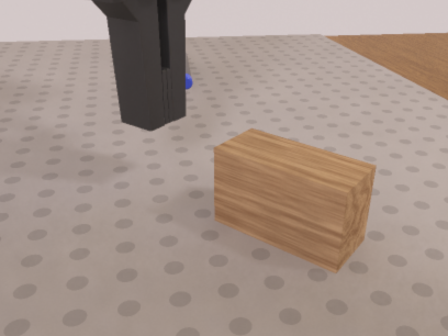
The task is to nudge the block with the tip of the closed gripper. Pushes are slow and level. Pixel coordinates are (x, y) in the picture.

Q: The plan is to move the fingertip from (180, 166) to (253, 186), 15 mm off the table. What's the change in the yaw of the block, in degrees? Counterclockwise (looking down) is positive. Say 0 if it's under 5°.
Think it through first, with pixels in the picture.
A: In the picture, it goes mostly right.
The center of mass is at (290, 194).
The push's line passes through the center of mass.
Pushing right, through the center of mass, slides it with almost no turn.
Answer: 0
